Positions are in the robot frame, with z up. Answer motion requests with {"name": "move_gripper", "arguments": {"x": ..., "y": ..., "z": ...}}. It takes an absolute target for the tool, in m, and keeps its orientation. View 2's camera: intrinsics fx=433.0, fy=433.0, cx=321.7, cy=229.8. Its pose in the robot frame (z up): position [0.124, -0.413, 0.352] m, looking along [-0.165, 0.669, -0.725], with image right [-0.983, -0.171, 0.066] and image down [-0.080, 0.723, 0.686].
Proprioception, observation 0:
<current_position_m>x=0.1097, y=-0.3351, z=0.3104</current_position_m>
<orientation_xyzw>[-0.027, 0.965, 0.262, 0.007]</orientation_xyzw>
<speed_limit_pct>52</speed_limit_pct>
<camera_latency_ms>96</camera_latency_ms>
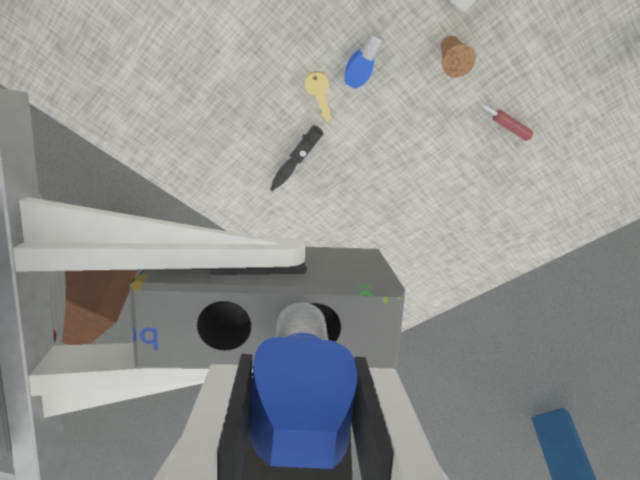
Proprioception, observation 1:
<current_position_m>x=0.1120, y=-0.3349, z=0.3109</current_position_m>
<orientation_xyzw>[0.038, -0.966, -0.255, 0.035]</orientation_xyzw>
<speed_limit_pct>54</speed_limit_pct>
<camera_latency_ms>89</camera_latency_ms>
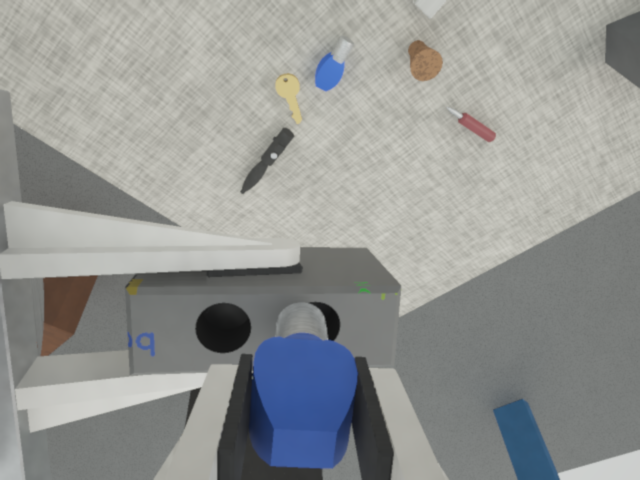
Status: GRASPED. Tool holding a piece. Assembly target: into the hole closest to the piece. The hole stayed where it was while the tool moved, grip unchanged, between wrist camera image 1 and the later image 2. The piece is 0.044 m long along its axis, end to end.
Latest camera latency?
89 ms
